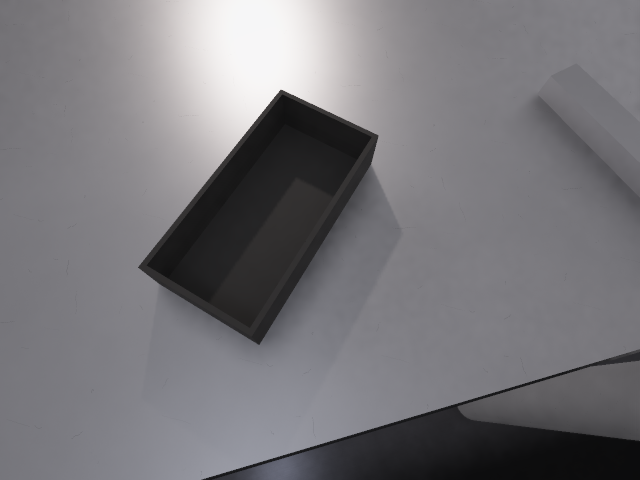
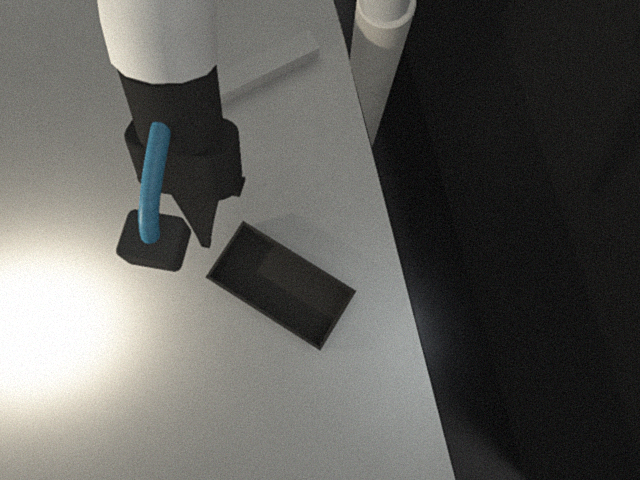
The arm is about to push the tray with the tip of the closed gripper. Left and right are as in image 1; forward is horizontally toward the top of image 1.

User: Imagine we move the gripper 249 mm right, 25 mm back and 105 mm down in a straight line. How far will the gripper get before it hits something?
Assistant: All the way
